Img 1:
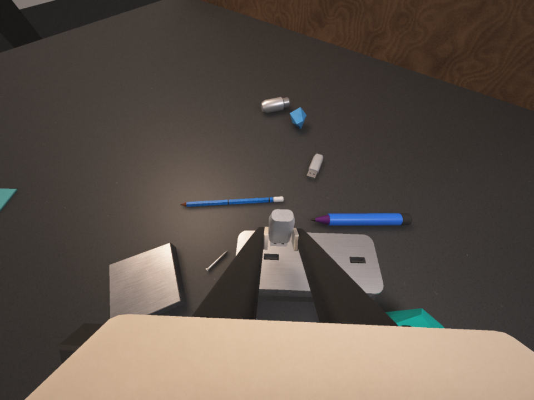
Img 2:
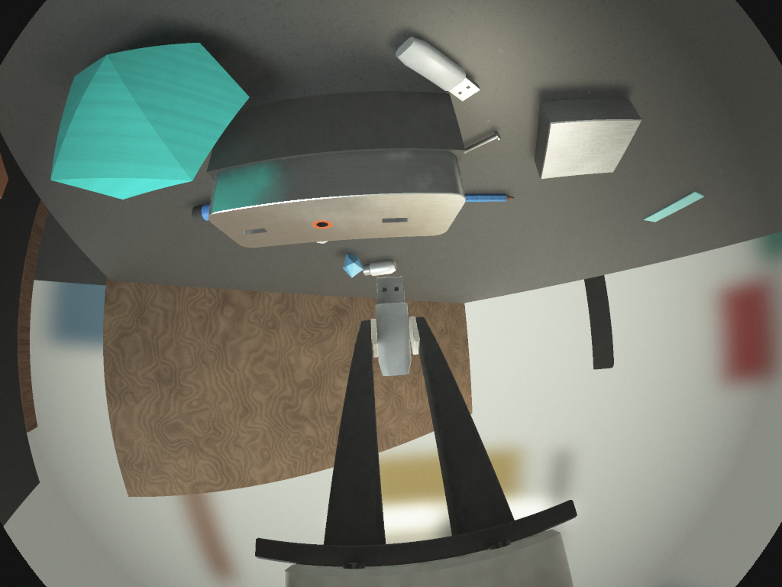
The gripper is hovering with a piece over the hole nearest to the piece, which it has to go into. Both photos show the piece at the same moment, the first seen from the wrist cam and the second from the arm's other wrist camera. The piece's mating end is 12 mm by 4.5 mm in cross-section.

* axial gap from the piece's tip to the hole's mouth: 28 mm
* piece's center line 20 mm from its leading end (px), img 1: (280, 232)
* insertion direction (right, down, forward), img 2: [-0.07, -0.98, 0.17]
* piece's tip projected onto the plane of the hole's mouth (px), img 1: (277, 254)

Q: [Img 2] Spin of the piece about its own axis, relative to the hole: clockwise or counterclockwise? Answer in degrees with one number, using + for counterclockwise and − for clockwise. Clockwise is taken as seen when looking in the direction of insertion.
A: 0
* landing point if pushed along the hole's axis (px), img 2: (385, 222)
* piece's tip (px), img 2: (389, 278)
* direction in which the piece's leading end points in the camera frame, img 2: [-0.06, -0.98, 0.17]

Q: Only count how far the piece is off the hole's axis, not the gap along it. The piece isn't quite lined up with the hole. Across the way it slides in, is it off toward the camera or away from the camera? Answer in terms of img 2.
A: away

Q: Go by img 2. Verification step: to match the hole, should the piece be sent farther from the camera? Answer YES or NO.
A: NO
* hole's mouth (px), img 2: (395, 220)

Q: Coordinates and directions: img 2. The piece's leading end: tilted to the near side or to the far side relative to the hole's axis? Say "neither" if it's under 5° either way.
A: neither
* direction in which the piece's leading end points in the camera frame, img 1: [0.00, 0.52, 0.86]

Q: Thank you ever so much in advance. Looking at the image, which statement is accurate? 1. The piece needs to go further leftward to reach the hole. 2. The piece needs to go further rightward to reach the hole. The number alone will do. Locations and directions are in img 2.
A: 2

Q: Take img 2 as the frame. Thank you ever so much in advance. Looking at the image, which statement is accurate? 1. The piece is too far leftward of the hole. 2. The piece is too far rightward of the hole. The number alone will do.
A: 1
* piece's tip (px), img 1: (278, 243)
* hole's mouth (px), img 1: (271, 256)
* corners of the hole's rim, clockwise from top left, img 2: (382, 218), (409, 217), (407, 221), (382, 222)
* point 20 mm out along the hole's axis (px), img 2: (398, 260)
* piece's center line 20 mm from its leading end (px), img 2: (392, 322)

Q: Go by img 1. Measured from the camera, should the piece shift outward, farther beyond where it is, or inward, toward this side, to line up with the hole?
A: Inward

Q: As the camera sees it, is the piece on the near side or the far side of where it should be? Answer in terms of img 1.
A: the far side
